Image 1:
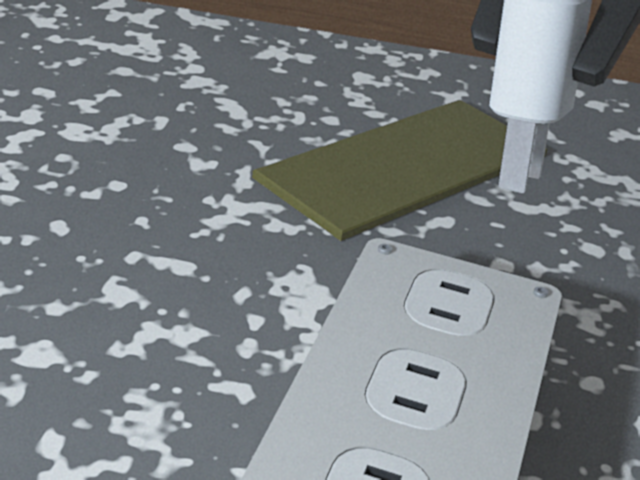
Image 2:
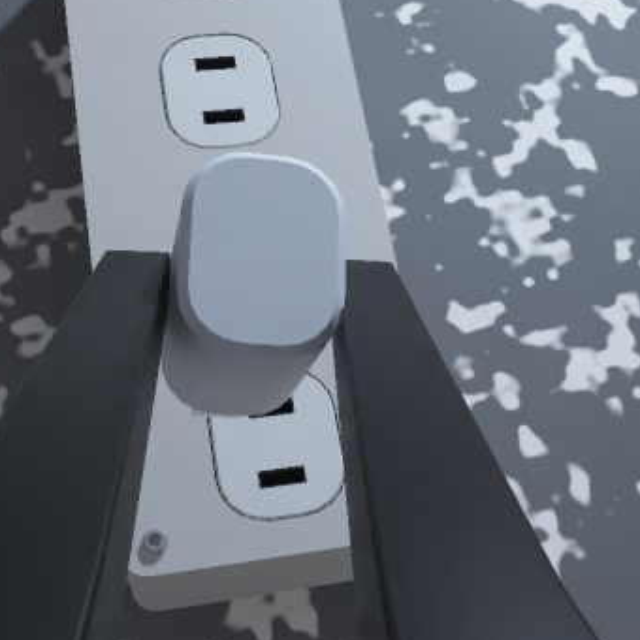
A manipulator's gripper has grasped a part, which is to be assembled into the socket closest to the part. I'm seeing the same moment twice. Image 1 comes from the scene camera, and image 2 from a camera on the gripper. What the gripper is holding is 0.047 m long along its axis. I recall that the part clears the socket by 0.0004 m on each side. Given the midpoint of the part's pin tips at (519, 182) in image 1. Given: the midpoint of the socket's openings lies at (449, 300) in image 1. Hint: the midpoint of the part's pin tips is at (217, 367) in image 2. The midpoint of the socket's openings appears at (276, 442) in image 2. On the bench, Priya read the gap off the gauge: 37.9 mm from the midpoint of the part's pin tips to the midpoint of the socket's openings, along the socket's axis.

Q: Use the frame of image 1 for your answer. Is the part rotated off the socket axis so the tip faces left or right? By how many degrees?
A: right, 5 deg

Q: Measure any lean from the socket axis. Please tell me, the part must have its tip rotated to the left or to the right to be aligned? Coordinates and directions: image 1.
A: To the left.

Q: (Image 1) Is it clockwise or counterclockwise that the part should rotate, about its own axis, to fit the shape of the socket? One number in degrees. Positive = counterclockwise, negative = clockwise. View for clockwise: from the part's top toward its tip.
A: +10

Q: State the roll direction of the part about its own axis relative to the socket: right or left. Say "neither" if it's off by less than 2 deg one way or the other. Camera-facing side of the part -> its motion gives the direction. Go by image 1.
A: left

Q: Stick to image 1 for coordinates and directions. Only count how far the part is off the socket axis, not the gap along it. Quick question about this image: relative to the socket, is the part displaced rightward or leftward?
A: It's displaced rightward.

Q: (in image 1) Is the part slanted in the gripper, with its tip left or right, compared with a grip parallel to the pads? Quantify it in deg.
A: right, 7 deg

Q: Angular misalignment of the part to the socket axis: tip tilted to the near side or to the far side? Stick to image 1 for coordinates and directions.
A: near side

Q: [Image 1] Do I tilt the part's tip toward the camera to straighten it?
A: No.

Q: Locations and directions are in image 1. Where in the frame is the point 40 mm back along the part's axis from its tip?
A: (545, 18)

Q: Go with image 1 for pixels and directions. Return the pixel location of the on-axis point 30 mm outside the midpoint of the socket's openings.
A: (472, 204)

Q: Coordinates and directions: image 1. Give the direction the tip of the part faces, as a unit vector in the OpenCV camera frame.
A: [-0.08, 0.92, 0.39]

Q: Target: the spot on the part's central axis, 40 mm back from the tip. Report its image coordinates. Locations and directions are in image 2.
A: (256, 271)

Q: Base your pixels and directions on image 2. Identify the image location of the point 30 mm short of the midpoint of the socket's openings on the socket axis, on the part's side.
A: (283, 368)

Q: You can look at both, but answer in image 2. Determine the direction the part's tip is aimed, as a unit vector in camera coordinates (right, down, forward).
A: [-0.25, 0.26, 0.93]

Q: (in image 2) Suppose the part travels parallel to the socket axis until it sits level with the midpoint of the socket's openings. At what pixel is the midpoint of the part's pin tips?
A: (219, 462)

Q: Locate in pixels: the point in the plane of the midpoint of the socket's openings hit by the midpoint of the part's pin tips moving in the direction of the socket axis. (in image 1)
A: (488, 306)
